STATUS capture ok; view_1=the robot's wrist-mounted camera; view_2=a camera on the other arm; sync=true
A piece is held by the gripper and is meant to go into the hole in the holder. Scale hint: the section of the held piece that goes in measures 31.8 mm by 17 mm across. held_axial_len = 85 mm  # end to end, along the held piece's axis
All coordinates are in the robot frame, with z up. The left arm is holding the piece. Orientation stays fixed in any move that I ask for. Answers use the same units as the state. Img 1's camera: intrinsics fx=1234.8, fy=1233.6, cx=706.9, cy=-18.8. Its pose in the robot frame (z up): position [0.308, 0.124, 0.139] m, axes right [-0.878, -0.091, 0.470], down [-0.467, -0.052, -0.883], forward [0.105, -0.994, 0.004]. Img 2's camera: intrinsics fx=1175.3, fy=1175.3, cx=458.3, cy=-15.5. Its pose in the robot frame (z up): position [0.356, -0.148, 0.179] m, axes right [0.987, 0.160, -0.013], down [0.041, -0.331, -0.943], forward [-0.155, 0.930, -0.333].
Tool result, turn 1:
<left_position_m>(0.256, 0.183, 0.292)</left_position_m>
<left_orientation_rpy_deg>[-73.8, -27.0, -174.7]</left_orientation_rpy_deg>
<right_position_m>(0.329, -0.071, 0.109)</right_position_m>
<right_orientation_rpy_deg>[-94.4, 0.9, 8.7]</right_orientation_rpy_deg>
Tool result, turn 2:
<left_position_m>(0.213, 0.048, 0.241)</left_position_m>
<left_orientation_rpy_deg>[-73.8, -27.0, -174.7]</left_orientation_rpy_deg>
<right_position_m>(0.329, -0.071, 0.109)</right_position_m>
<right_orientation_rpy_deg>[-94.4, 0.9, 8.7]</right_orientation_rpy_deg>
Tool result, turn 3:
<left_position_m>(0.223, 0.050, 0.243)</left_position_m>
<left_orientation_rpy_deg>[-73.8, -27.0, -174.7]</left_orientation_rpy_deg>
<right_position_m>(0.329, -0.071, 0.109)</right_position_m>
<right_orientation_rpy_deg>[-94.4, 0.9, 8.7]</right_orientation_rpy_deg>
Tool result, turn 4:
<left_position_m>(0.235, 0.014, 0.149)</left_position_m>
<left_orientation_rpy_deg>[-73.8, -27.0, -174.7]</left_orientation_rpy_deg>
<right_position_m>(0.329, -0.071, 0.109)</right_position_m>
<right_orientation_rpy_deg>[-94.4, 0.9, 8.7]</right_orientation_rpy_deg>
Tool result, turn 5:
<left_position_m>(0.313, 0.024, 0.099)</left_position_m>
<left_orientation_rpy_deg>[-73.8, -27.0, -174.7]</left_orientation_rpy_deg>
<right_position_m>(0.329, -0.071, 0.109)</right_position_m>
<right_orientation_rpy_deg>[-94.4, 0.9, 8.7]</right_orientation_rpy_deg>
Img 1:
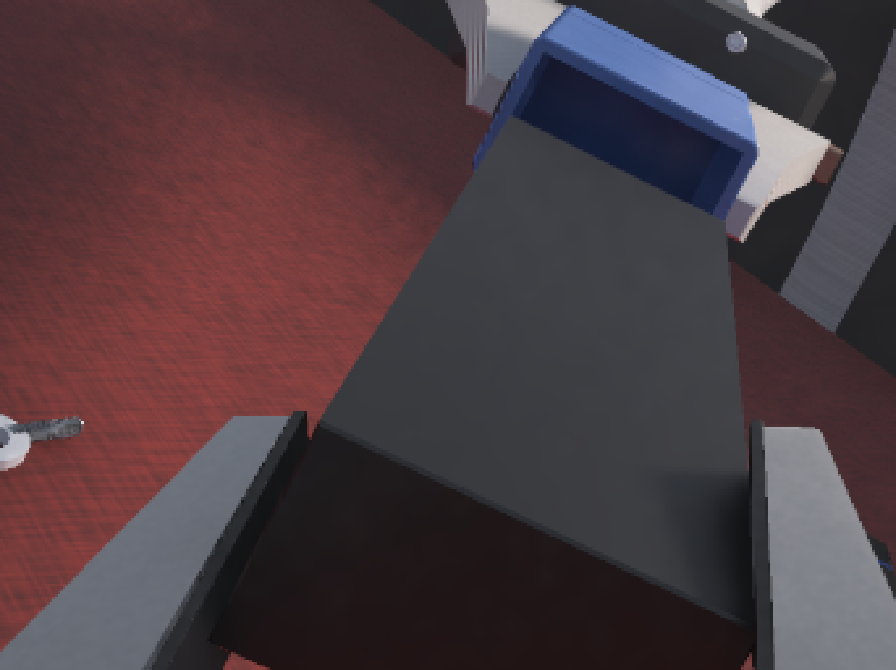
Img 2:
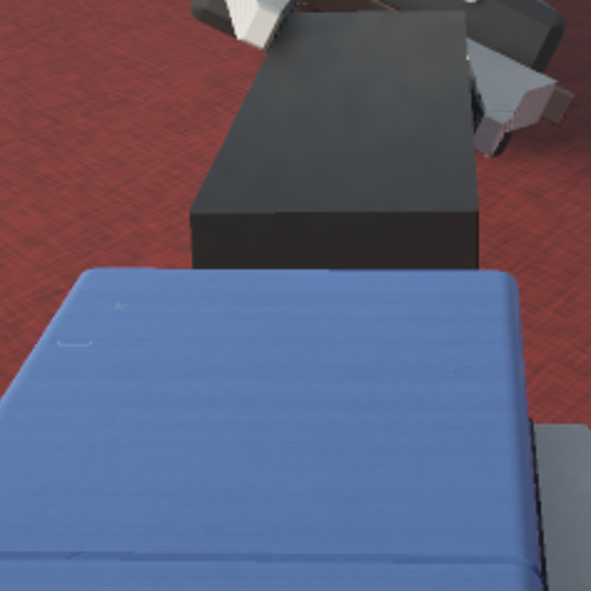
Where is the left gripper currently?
(0.313, 0.024, 0.099)

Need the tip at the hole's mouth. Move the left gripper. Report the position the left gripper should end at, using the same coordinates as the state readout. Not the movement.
(0.317, 0.000, 0.104)

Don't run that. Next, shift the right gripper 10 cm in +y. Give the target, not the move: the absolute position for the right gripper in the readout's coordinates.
(0.329, 0.029, 0.109)
